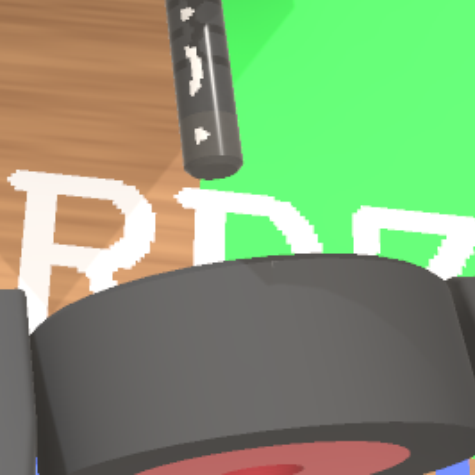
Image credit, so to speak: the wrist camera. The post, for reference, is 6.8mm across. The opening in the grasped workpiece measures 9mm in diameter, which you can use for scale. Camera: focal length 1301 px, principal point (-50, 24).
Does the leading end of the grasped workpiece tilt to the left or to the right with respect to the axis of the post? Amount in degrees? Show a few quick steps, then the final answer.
Leading end at (231, 321)
10 mm back along its center line: (249, 416)
If it were straight, that would be at (243, 417)
The difference has a component of 6.3 px to the right
At about 9.85 px/mm, that's 6.3 / 9.85 = 0.6 mm
Its back end leans asin(0.6 / 10) = 3° that way, so its leading end points to the left
Answer: left, 3 degrees

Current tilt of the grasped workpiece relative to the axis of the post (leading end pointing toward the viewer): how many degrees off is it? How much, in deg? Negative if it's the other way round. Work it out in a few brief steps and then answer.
If it were straight, the grasped workpiece would be seen about 76° from end-on
It's seen about 75° from end-on
Its back end leans 76 - 75 = 1° toward the viewer, so its leading end points away from the viewer
Answer: -1

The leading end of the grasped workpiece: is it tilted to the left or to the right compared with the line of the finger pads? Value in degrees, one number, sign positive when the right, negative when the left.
-3

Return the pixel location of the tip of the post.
(214, 171)

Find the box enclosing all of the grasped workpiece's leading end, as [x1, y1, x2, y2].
[24, 250, 446, 376]

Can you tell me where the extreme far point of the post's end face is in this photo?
(215, 179)

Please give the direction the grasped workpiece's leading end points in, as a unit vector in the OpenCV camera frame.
[-0.08, -0.87, 0.48]

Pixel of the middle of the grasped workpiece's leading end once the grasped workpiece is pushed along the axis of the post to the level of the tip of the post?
(212, 166)

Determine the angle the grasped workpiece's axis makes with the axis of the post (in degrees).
4 degrees
